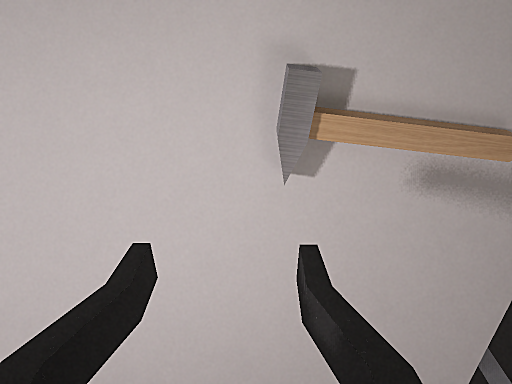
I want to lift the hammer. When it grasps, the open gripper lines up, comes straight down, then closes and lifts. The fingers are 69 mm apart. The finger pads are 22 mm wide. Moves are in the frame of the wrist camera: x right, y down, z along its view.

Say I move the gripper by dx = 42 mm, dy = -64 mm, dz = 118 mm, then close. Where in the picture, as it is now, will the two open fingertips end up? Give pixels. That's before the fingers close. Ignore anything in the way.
(247, 155) and (328, 156)

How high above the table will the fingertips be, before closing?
9 mm

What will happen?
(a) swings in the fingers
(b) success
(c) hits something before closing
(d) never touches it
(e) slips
b
